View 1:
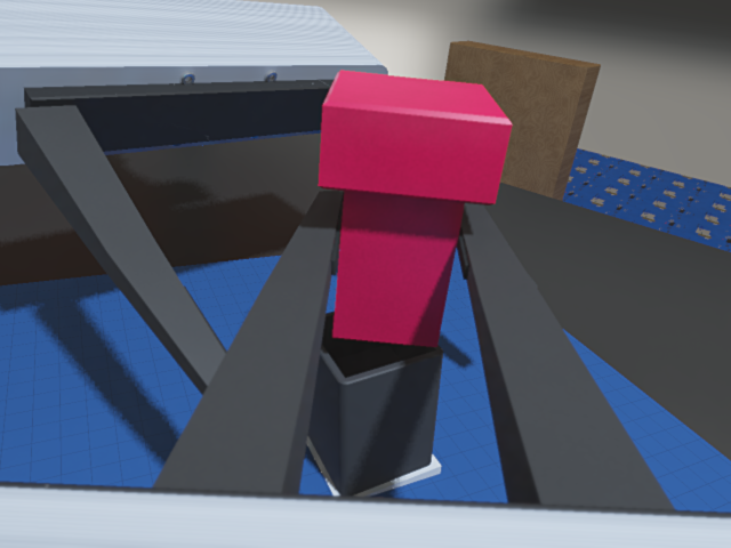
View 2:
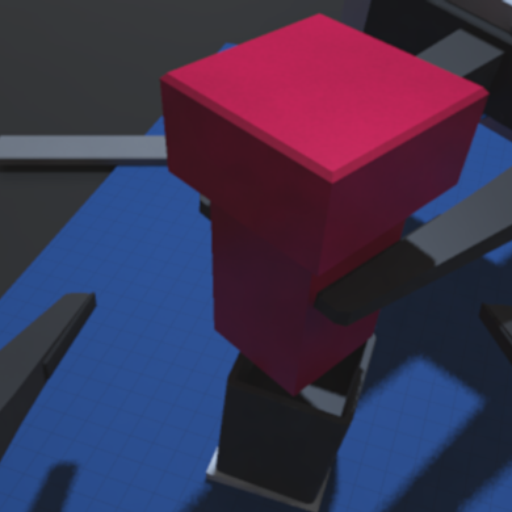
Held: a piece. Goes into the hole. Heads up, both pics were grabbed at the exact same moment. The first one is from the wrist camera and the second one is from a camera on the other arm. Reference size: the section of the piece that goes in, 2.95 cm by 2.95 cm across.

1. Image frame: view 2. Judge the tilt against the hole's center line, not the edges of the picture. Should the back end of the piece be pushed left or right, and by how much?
Right, 5.0°
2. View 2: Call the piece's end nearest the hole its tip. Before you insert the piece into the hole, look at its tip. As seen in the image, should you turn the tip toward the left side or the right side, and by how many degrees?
The left side, 5.0 degrees
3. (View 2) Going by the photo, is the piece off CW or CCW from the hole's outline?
It's off 28.0° CW.
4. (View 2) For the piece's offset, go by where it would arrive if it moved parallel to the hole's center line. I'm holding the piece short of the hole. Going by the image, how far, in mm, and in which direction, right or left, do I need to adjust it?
4.8 mm, right
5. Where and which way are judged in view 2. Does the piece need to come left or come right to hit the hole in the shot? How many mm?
Right, 4.8 mm
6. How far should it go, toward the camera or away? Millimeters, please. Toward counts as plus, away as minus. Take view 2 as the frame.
+1.0 mm
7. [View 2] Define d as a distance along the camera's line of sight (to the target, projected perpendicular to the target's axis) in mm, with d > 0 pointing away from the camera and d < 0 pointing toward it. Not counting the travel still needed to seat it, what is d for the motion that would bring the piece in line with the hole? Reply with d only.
-1.0
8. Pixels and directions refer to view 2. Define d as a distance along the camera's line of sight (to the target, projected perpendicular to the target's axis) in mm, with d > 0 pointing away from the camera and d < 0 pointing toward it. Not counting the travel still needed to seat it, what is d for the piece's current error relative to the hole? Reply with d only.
1.0
